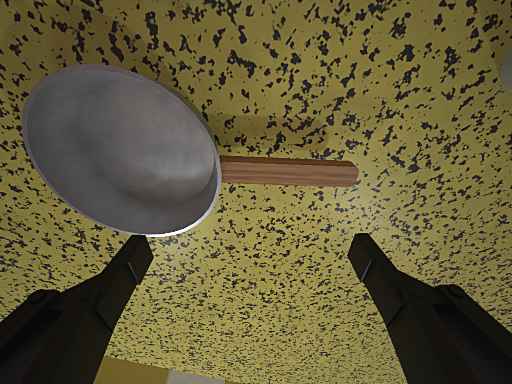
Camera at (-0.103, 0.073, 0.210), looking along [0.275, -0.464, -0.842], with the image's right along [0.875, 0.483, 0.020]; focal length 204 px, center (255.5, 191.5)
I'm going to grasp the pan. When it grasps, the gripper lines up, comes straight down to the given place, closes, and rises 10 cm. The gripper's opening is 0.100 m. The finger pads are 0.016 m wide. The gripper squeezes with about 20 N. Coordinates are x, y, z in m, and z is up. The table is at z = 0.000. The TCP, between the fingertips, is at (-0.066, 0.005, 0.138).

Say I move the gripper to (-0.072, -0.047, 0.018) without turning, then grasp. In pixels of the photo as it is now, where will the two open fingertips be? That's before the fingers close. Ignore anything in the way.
(178, 190) and (269, 190)

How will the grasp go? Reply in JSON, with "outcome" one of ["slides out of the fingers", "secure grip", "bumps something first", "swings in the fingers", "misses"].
{"outcome": "swings in the fingers"}
